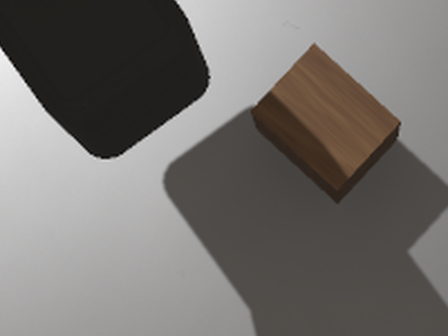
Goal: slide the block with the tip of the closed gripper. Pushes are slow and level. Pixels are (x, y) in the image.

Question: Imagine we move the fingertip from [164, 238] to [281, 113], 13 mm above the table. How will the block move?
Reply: It slides, and turns clockwise by about 20° (seen from above).
